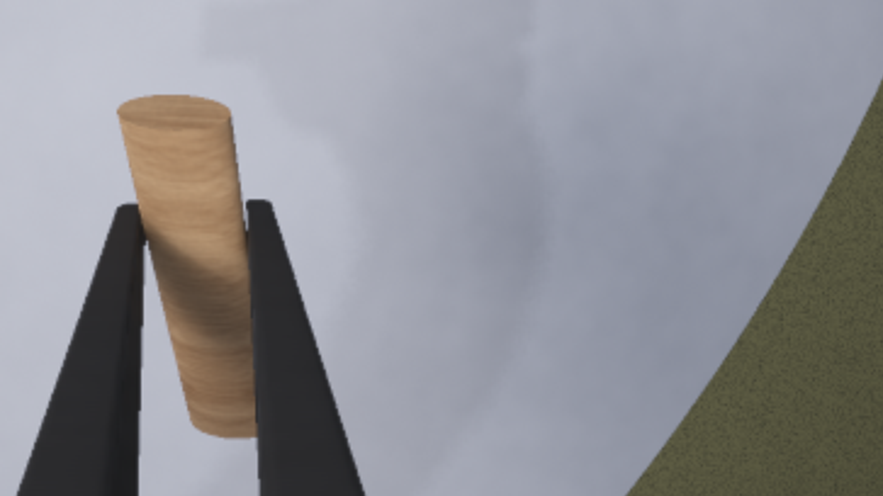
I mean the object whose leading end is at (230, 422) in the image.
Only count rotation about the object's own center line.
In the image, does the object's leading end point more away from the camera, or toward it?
away
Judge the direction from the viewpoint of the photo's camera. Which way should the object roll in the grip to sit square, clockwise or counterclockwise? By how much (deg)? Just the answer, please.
12 deg counterclockwise
